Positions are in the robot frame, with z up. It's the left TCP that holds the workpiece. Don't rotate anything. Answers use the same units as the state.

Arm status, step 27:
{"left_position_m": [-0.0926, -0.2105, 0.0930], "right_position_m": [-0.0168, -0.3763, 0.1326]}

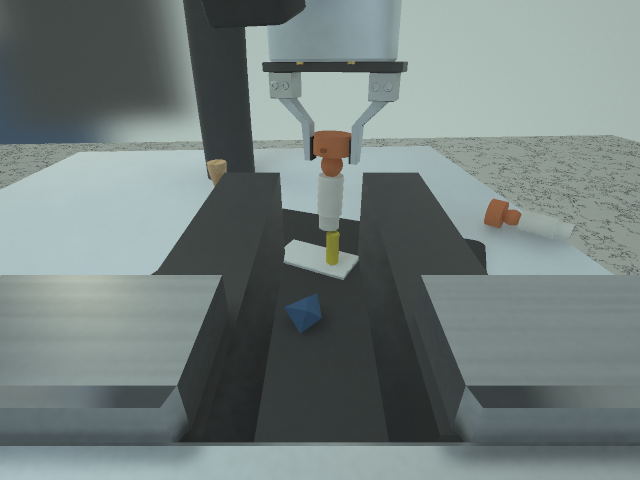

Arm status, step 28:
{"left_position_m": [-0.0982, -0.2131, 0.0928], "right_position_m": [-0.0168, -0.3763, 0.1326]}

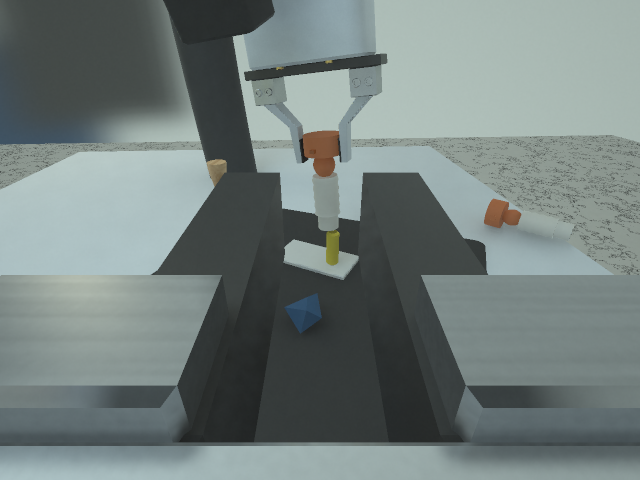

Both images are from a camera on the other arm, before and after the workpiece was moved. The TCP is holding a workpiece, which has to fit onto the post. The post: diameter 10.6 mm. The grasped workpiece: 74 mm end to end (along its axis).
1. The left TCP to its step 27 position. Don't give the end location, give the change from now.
[0.0056, 0.0026, 0.0002]
